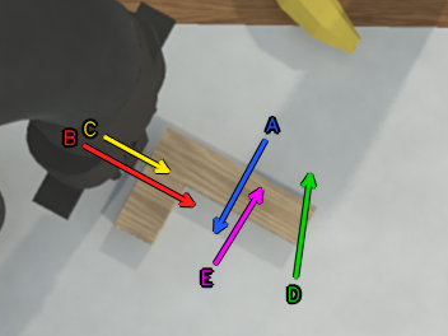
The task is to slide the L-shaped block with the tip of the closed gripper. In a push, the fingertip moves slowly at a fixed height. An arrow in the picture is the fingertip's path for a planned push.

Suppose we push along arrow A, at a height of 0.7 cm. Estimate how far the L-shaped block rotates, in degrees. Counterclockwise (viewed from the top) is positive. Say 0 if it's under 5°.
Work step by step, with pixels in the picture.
The push goes from (265, 141) to (216, 230).
In the picture, it goes mostly down.
The center of mass is at (208, 191).
The push's line passes right of the center of mass.
Pushing down, right of the center of mass, turns it clockwise.
Answer: -30
